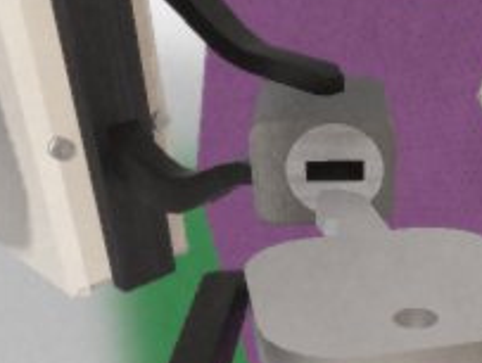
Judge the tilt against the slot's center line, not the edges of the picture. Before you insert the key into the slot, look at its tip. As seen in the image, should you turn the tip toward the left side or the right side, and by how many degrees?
The right side, 11 degrees

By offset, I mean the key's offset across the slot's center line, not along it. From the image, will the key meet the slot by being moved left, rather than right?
No

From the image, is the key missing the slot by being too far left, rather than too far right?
Yes

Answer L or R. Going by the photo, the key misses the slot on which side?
L

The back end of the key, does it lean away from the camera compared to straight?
No

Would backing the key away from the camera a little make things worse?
Yes

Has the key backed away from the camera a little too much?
Yes

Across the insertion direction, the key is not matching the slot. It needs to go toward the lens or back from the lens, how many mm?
Toward the lens, 1.1 mm.
